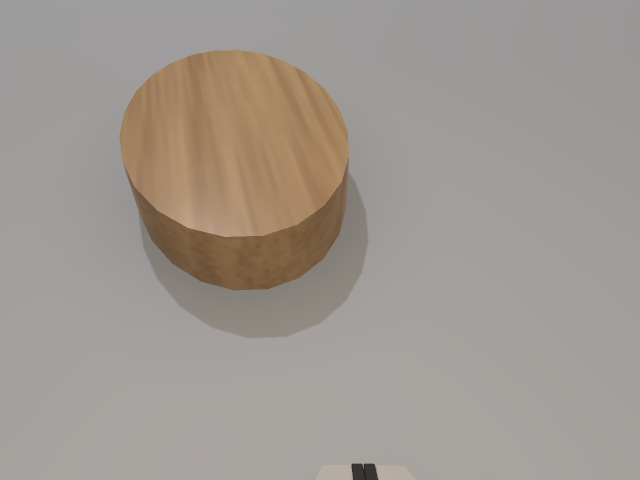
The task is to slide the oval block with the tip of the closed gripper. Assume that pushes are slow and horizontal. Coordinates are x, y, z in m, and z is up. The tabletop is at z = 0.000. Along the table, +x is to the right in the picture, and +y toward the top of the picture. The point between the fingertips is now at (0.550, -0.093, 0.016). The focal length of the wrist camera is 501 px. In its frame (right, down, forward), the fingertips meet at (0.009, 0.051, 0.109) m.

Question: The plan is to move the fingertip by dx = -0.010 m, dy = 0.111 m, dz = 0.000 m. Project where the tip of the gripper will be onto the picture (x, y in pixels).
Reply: (317, 169)

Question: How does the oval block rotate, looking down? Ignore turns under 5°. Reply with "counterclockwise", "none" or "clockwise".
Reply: counterclockwise
